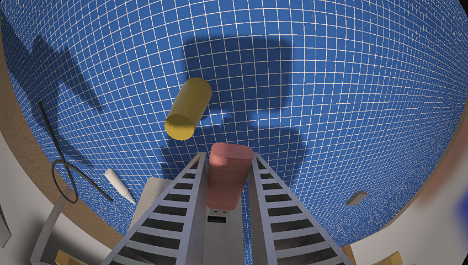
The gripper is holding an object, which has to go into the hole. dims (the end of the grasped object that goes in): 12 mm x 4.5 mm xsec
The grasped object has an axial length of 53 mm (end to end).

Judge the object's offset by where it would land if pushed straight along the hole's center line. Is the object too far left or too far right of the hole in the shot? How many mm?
Right, 1.2 mm
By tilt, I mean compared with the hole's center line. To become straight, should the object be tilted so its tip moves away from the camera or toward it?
It should be tilted so its tip moves toward the camera.
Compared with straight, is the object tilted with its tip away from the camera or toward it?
It's tilted with its tip away from the camera.
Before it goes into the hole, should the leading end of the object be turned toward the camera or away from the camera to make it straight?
toward
